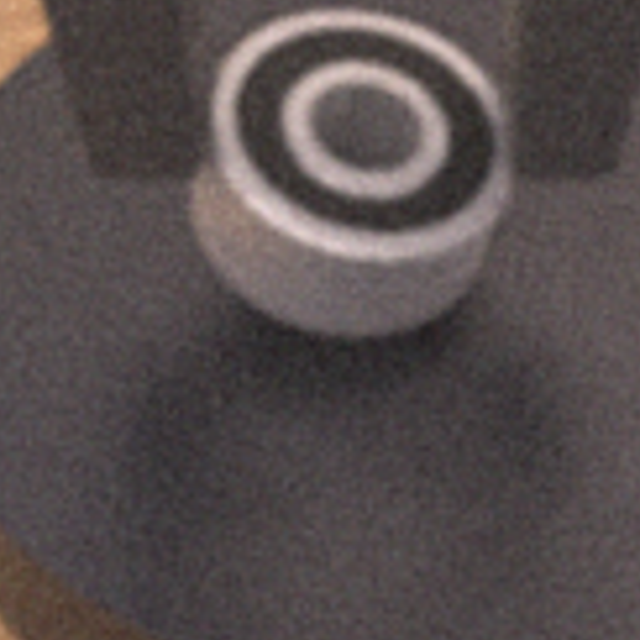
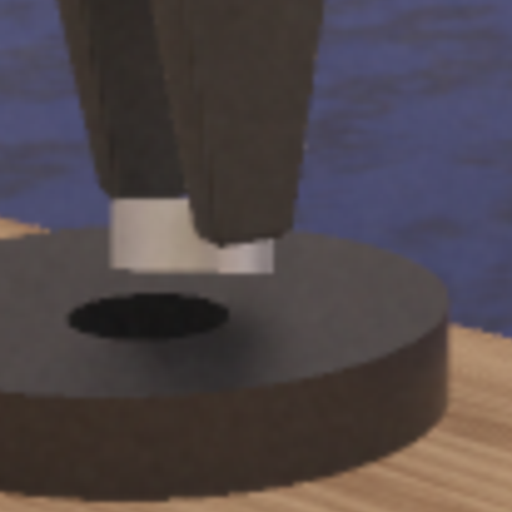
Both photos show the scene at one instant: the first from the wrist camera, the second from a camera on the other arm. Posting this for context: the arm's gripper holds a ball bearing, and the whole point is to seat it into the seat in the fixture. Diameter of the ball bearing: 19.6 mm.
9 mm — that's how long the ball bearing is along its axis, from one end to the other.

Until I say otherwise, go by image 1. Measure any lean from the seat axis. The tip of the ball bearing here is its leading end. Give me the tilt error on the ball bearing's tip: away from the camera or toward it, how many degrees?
Away from the camera, 11°
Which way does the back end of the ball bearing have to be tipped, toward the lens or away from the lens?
Away from the lens
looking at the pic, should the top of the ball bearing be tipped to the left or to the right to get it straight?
left
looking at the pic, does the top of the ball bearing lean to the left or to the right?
right
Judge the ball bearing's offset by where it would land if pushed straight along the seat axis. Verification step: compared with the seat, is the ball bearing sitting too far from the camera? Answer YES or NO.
NO
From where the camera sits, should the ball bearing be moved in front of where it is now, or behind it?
behind
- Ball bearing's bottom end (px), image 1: [339, 208]
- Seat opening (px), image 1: [355, 208]
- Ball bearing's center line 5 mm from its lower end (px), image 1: [354, 162]
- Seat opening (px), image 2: [147, 316]
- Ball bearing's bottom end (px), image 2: [191, 271]
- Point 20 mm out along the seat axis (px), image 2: [140, 159]
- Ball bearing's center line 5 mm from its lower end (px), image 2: [192, 230]
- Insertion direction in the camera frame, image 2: [0.09, 0.97, 0.25]
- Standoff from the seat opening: 0.51 cm
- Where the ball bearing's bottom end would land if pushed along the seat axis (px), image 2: [192, 310]
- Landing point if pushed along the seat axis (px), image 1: [340, 265]
